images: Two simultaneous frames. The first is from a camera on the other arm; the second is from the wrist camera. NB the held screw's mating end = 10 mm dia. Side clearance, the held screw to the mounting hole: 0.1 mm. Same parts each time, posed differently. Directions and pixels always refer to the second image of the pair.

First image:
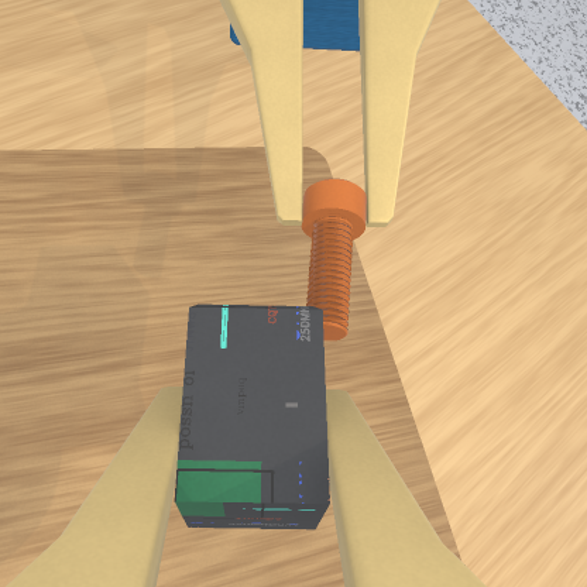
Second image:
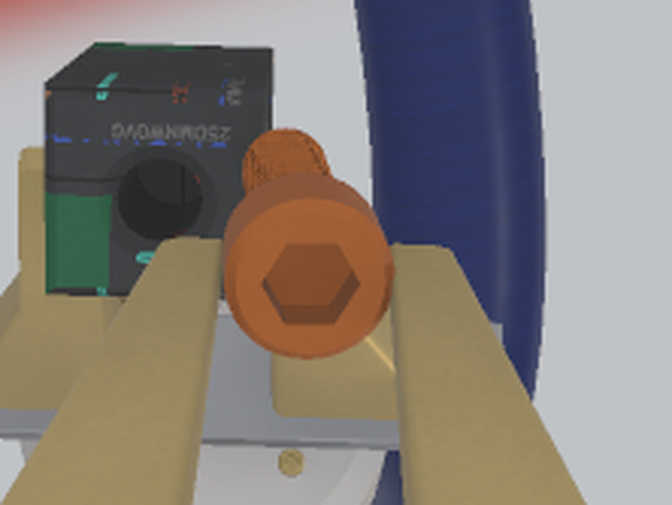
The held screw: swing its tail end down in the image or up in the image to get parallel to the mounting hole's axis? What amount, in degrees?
Up, 4°
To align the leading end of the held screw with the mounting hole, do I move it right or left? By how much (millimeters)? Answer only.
Left, 15 mm
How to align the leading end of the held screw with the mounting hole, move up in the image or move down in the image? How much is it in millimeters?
Down, 5 mm
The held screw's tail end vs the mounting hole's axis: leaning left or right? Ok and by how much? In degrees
Right, 5°
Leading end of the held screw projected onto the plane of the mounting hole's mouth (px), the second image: (284, 162)
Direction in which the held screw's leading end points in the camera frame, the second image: [-0.09, -0.24, 0.97]
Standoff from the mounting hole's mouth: 2 mm

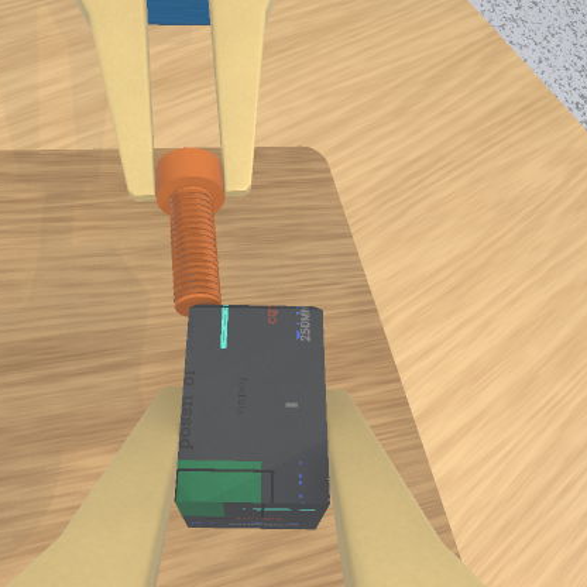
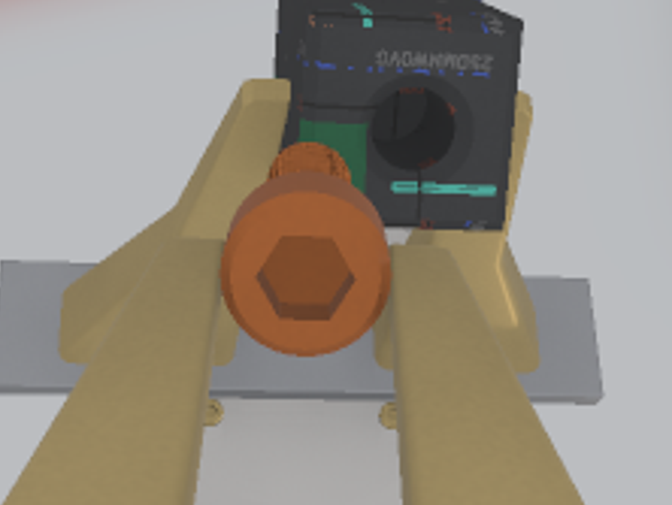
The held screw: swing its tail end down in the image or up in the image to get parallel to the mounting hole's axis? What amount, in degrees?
0°
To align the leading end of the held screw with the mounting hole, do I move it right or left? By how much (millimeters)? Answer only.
Right, 13 mm
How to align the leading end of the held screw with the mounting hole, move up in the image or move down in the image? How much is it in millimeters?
Up, 5 mm
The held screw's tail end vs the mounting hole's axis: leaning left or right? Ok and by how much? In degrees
Left, 7°
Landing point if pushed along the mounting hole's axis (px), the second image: (307, 178)
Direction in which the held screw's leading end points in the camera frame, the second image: [0.00, -0.18, 0.98]
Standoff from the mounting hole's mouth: 2 mm
